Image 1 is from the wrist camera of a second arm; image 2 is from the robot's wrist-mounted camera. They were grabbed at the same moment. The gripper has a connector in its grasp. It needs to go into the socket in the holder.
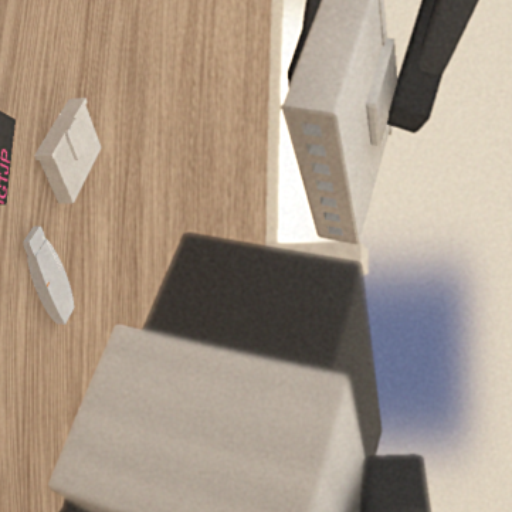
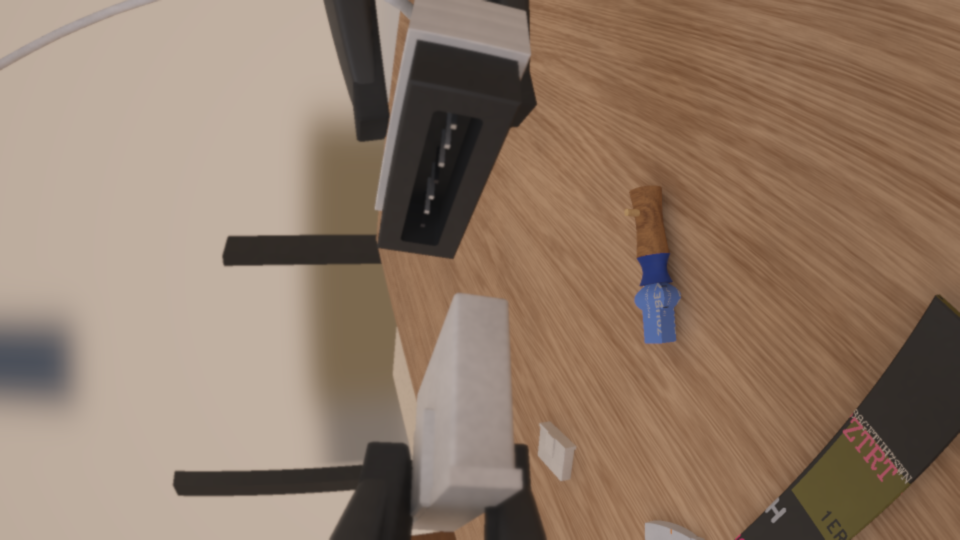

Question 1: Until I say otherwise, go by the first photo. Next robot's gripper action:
Tilt the connector's back end 6° farther from the camera, pivoting on its leading end. Shift the connector 3.6 mm right and 6.9 mm closer to the camera. Then guide it straight in.
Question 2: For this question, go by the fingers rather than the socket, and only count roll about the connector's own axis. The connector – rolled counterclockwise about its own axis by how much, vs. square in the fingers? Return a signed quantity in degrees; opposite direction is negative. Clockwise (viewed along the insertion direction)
-16
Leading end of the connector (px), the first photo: [324, 186]
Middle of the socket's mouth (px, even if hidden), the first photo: [304, 351]
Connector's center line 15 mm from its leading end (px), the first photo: [352, 97]
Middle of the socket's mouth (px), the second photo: [435, 188]
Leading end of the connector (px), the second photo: [455, 355]
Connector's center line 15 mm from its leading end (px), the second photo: [453, 454]
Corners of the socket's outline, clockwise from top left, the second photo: [433, 109], [484, 119], [437, 246], [399, 240]
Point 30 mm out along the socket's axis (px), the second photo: [423, 367]
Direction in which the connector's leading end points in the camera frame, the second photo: [0.00, -0.79, 0.61]
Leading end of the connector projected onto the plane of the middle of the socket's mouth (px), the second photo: [459, 214]
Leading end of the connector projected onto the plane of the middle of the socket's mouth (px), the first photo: [266, 362]
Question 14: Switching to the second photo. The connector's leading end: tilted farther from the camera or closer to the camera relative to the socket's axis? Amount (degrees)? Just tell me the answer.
6° farther
